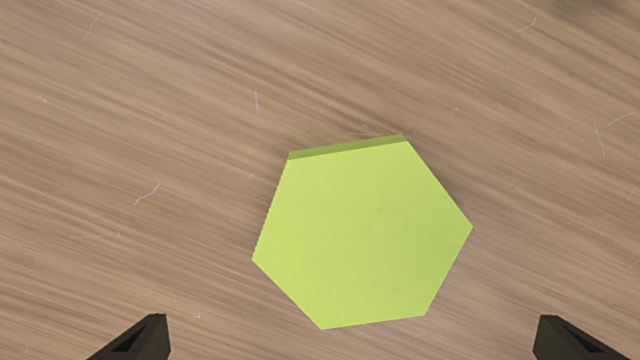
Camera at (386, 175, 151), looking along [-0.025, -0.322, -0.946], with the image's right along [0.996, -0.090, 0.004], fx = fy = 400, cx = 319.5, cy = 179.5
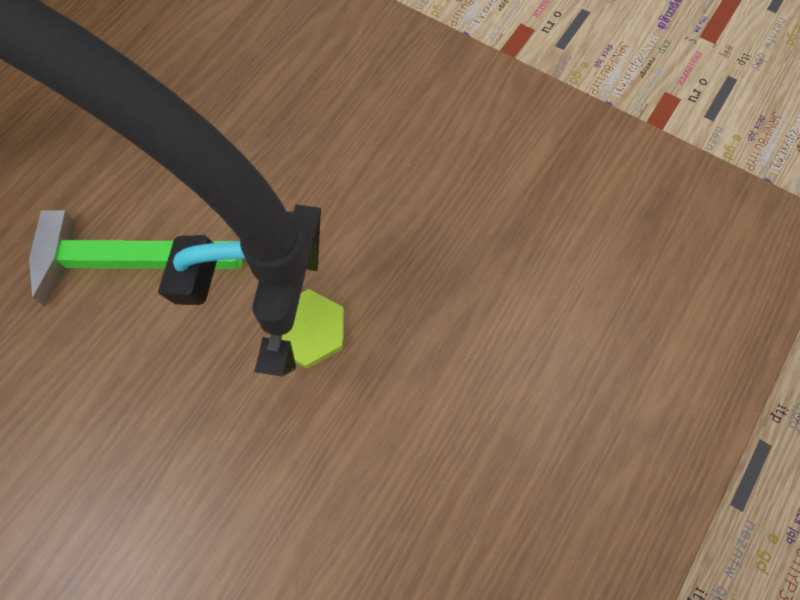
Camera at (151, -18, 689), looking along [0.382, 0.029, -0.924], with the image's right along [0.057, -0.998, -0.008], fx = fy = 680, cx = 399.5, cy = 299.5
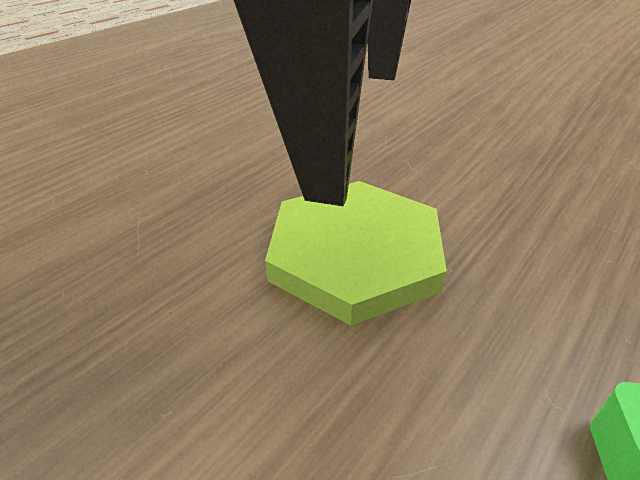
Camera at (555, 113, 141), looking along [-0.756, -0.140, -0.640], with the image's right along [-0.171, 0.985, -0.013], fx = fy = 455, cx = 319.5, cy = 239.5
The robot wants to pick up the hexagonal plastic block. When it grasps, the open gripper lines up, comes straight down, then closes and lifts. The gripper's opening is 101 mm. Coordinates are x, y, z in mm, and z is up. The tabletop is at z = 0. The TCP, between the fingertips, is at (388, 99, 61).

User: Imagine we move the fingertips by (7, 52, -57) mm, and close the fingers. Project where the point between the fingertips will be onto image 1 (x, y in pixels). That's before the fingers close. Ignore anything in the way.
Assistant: (349, 109)

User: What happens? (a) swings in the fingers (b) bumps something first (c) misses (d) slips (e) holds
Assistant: c
